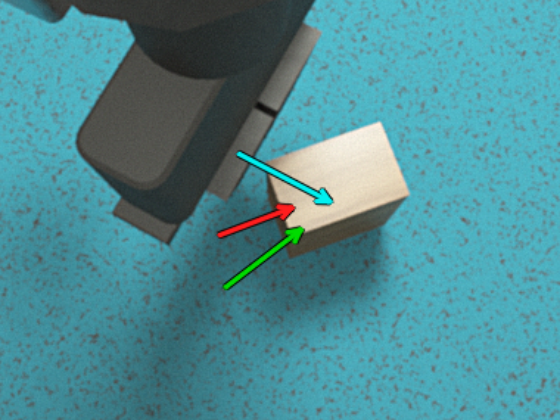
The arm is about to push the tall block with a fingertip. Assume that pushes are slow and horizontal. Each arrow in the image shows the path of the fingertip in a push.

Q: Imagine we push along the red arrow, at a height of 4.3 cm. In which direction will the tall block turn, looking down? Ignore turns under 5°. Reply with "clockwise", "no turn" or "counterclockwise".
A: no turn
